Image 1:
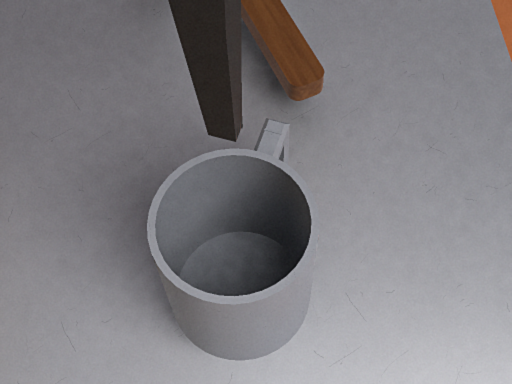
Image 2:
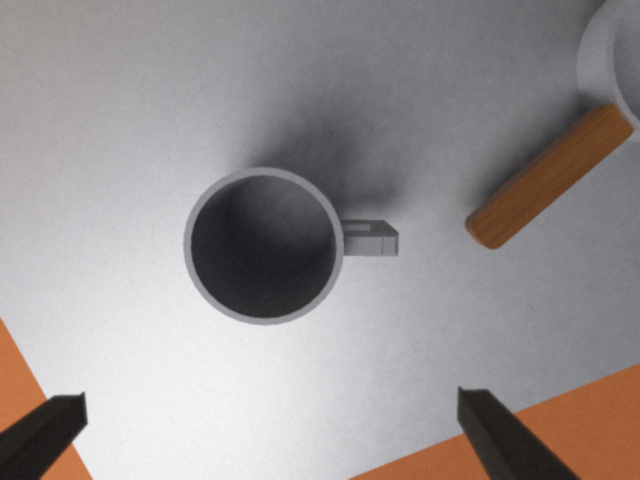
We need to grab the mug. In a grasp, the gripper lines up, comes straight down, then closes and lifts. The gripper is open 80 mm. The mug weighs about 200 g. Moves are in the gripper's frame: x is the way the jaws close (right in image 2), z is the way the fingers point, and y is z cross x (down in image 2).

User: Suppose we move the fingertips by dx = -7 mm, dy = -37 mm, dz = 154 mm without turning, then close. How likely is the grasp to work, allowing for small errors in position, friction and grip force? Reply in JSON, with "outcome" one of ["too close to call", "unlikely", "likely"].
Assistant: {"outcome": "unlikely"}

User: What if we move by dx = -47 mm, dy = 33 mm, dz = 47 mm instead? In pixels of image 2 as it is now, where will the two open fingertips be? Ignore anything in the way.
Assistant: (21, 429) and (266, 426)

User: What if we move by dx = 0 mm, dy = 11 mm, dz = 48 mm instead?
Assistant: (162, 363) and (411, 360)
